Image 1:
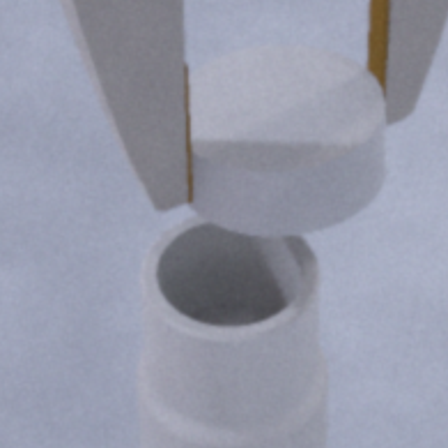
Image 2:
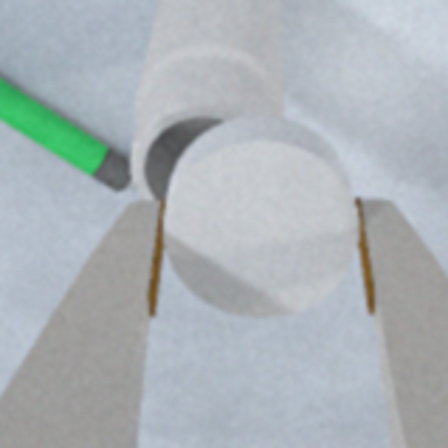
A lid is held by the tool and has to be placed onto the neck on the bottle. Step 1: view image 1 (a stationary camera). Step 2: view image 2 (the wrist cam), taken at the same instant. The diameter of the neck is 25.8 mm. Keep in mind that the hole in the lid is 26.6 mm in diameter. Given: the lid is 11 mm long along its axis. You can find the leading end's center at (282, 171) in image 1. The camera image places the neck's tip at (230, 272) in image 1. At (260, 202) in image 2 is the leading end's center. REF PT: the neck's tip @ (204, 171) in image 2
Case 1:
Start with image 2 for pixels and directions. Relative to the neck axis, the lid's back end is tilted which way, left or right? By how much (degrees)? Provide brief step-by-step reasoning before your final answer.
Leading end at (260, 202)
10 mm back along its center line: (261, 229)
If it were straight, that would be at (261, 237)
The difference has a component of 0.3 px left
At about 6.58 px/mm, that's 0.3 / 6.58 = 0.0 mm
Its back end leans asin(0.0 / 10) = 0° that way
Answer: 0°
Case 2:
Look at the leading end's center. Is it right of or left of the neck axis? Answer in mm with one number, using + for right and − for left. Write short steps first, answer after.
Leading end at (260, 202), neck at (204, 171)
Gap along the axis ≈ 13.6 mm
Pushed straight on, it lands at (260, 159)
Its miss has a component of 55.4 px right
Scale that way ≈ 5.8 px/mm
Offset = 55.4 / 5.8 = 9.6 mm
Answer: 9.6
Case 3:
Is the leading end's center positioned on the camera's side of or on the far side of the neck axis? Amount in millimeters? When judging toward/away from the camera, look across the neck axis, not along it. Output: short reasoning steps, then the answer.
Image 2: leading end at (260, 202), neck at (204, 171)
Image 1: leading end at (282, 171), neck at (230, 272)
Let g be the gap along the axis, d the offset away from image 2's camera, and s the offset to the right in image 2
s ≈ 9.6 mm
In image 2 it looks 4.2 mm out along the axis: 0.51 g + 0.86 d - 0.05 s = 4.2
In image 1 it looks 14.0 mm out along the axis: 0.69 g - 0.66 d + 0.3 s = 14.0
Solving: g = 13.6 mm, d = -2.6 mm
Answer: 2.6 mm to the camera's side
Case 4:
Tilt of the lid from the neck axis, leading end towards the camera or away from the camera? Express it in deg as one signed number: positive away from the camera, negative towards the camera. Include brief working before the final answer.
If it were straight, the lid would be seen about 32° from end-on
It's seen about 25° from end-on
Its back end leans 32 - 25 = 7° towards the camera, so its leading end points away from the camera
Answer: 7
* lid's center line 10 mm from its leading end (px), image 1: (277, 113)
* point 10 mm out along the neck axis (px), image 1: (229, 222)
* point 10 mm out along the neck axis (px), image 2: (201, 202)
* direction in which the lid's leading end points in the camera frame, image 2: [-0.07, -0.41, 0.91]
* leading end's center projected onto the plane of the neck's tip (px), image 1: (282, 238)
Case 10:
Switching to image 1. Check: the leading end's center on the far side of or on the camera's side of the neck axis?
far side
